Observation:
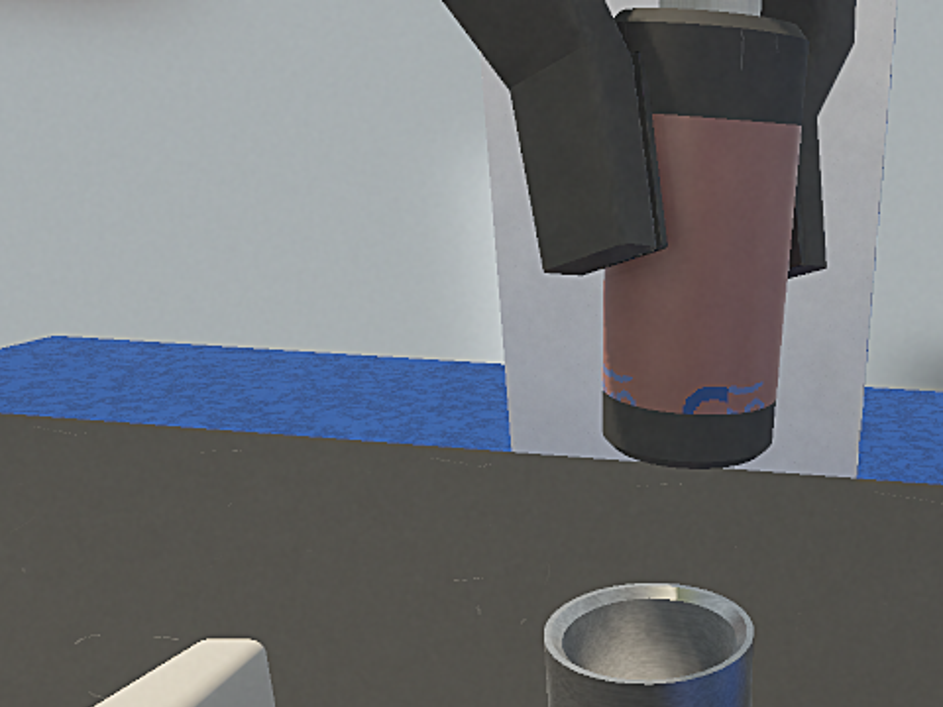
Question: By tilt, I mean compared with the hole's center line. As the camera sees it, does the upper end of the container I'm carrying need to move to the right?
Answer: No
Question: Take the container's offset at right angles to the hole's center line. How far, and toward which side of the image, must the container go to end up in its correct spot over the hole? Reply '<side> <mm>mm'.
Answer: left 7.4mm
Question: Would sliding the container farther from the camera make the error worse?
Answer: Yes
